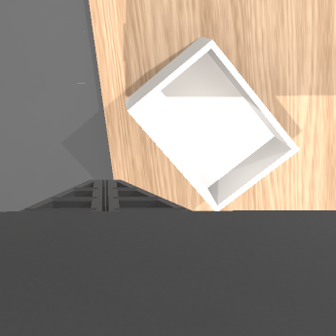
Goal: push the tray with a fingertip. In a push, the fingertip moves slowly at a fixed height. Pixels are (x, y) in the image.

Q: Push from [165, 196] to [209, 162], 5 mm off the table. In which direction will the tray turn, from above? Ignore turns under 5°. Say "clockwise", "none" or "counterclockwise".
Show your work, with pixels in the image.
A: In the image, it goes mostly right.
The center of mass is at [207, 122].
The push's line passes below the center of mass.
Pushing right, below the center of mass, turns it counterclockwise.
Answer: counterclockwise
